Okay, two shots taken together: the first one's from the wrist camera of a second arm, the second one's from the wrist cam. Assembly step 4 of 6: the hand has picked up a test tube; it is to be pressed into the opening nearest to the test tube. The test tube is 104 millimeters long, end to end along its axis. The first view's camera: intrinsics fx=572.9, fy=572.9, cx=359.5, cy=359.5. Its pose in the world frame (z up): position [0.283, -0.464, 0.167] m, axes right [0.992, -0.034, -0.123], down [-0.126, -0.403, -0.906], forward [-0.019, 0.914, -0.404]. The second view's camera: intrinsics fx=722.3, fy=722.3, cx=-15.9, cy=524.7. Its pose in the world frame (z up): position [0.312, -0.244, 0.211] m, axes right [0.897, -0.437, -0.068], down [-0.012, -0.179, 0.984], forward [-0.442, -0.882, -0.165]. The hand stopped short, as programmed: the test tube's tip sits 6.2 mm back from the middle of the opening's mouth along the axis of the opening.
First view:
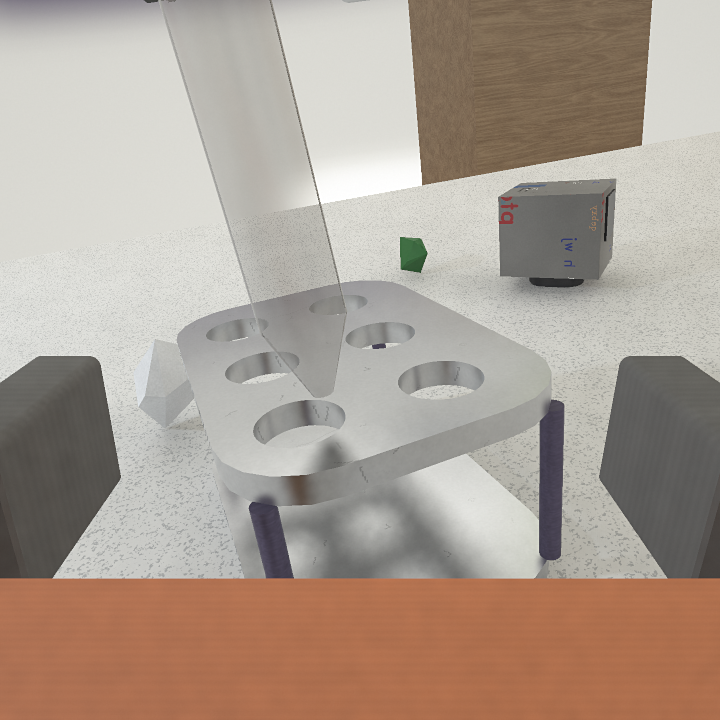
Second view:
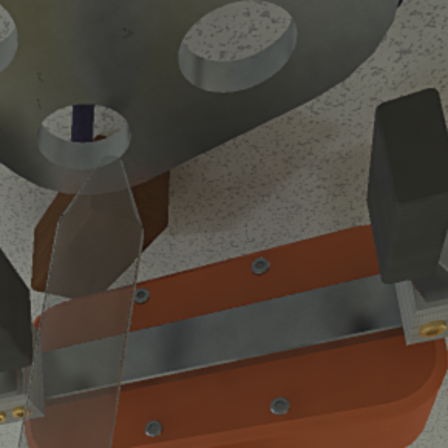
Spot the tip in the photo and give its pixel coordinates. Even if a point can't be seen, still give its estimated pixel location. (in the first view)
(323, 393)
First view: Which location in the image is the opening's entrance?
(299, 422)
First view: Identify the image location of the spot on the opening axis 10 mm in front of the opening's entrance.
(290, 377)
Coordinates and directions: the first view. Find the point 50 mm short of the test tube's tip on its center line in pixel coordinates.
(248, 119)
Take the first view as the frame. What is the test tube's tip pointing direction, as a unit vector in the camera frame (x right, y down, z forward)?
[0.22, 0.91, 0.36]
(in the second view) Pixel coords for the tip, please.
(111, 162)
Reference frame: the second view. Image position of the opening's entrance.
(83, 138)
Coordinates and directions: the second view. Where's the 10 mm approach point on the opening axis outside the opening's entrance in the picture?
(80, 184)
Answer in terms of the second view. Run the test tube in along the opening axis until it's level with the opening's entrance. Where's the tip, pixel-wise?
(112, 134)
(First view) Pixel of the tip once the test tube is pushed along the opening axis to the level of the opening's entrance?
(327, 420)
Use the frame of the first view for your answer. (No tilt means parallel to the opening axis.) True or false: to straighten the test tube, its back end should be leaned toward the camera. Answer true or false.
true
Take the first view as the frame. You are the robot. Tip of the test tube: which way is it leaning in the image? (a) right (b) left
a
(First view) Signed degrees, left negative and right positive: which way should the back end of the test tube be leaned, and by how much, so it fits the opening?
+5.1°
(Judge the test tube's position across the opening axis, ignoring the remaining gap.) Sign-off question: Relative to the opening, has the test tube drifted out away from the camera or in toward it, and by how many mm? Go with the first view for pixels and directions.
In toward the camera, 1.5 mm
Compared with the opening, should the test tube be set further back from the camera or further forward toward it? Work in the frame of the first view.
Further back
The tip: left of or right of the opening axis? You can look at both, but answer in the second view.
Right
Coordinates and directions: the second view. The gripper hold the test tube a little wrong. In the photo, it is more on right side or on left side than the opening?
Right side
